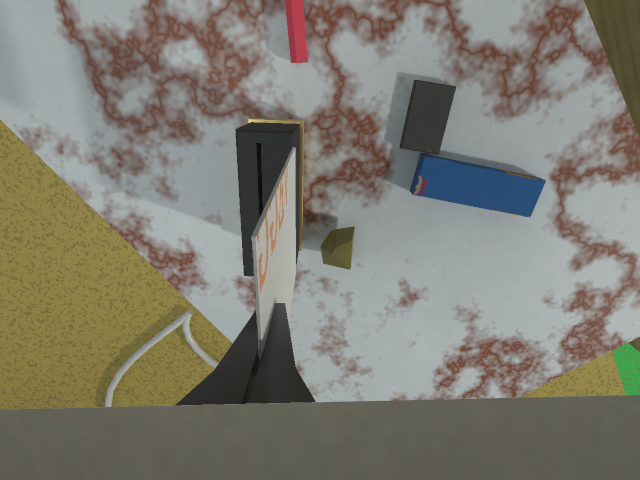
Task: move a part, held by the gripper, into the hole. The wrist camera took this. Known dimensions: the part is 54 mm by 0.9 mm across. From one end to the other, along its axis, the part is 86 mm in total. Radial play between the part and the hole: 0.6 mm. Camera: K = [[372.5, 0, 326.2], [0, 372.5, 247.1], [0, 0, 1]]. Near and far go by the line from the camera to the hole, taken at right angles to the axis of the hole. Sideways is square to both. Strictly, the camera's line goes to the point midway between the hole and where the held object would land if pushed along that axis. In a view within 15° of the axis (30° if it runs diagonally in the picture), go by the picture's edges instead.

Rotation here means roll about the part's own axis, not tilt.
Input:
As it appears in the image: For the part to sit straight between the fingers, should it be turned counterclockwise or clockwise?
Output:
counterclockwise

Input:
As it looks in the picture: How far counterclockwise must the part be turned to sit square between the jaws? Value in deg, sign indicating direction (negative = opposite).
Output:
+3
